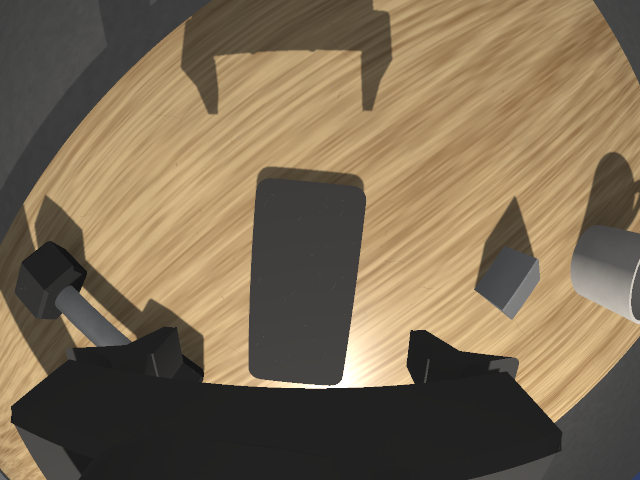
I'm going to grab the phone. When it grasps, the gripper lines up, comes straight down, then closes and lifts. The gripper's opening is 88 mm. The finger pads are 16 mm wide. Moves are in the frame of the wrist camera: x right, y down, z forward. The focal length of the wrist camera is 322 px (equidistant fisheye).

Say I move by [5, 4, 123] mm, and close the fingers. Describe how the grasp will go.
A finger hits the phone on the way in.
